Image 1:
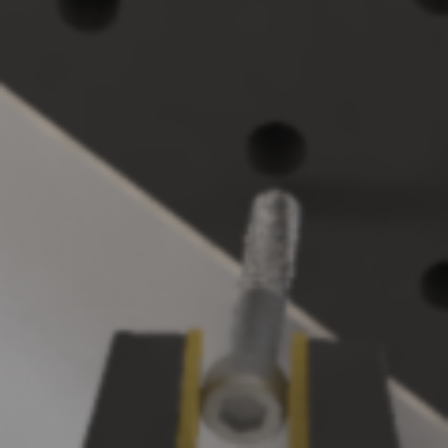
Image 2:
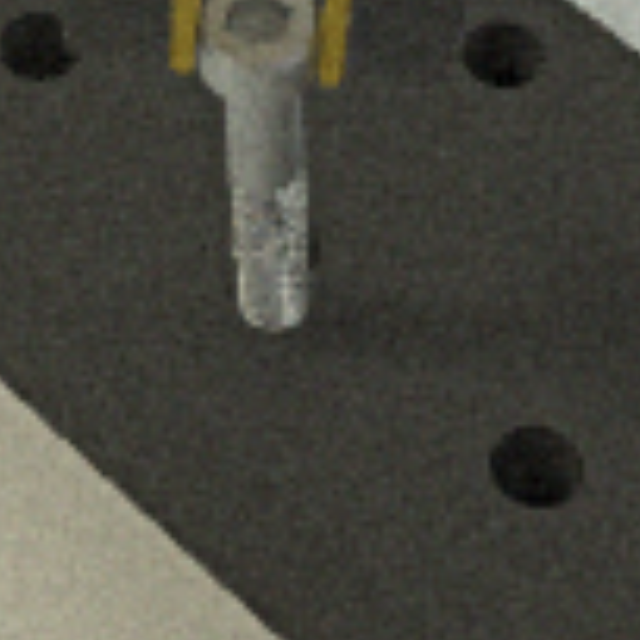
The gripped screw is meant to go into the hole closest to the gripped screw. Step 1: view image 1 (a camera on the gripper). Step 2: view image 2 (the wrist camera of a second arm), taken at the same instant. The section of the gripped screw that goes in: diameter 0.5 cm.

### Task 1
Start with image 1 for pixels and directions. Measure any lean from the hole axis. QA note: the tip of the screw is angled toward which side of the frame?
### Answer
Right

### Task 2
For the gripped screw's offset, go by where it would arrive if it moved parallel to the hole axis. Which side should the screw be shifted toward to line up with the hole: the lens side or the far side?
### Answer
the lens side

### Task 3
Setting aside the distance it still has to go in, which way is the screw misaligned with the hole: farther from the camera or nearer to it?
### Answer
Farther

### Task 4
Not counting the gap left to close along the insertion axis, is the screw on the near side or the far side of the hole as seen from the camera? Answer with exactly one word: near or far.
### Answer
far
